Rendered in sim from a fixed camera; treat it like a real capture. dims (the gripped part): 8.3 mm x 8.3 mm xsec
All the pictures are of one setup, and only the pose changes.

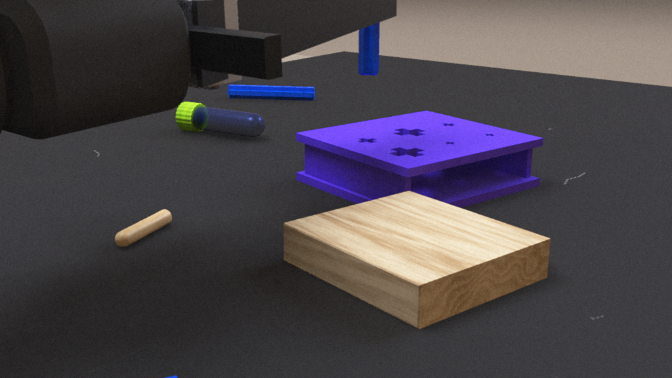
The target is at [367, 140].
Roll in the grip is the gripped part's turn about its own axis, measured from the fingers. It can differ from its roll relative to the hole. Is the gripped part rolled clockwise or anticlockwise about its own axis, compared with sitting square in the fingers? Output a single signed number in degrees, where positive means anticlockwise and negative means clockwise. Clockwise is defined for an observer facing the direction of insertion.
-11
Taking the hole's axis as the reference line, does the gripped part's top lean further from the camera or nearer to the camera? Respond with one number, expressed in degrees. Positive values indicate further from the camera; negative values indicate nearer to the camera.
0
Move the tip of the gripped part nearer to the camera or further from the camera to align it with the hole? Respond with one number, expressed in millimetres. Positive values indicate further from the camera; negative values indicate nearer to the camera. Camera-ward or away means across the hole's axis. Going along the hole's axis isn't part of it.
0.0
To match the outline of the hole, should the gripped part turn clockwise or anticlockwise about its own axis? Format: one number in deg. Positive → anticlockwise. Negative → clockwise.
0
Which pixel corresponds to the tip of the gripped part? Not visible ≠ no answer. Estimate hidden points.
[368, 74]
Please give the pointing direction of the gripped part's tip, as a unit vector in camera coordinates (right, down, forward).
[-0.01, 0.95, 0.30]
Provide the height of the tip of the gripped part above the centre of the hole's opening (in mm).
27.2 mm

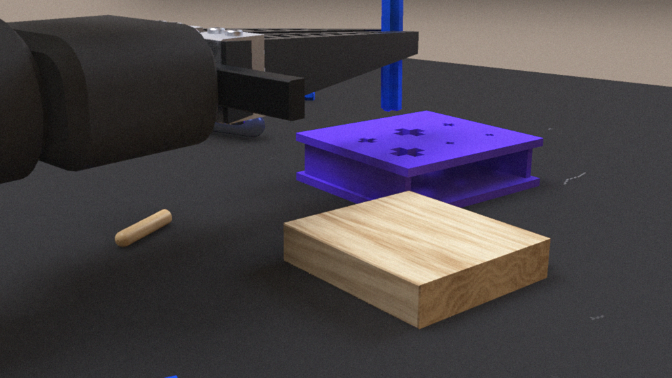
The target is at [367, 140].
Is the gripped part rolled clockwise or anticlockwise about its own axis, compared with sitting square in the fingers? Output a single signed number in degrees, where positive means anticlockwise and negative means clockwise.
7
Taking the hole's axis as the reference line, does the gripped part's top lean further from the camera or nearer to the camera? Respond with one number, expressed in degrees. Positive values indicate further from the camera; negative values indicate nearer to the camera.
-2
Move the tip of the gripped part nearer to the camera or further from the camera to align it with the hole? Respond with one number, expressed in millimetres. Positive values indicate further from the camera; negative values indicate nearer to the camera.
-7.0
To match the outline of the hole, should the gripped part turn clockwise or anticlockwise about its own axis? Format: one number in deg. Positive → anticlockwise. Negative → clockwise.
-16
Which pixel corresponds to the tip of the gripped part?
[391, 109]
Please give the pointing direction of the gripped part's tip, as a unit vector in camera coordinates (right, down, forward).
[0.01, 0.94, 0.33]
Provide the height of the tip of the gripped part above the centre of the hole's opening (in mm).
11.6 mm

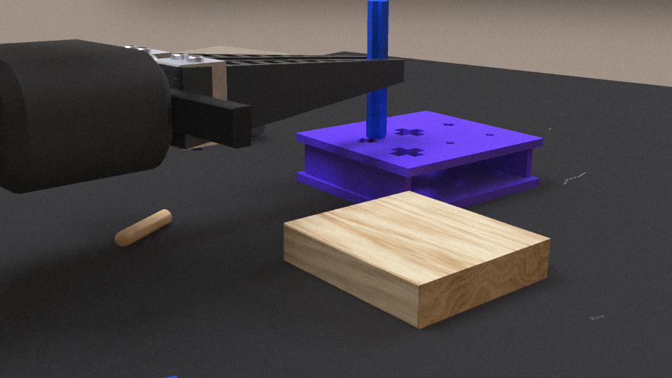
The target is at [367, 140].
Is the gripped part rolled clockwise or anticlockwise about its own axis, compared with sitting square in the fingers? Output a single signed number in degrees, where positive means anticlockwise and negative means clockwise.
-8
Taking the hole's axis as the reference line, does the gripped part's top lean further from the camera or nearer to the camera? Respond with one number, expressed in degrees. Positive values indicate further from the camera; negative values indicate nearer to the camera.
-2
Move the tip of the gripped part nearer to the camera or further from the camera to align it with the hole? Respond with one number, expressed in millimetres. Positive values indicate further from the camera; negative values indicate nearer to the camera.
-0.7
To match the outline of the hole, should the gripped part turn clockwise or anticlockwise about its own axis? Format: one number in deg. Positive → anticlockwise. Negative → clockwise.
2
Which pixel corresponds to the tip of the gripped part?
[376, 137]
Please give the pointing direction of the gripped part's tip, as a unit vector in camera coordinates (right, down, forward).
[0.00, 0.94, 0.34]
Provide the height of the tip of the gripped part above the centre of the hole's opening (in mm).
1.2 mm
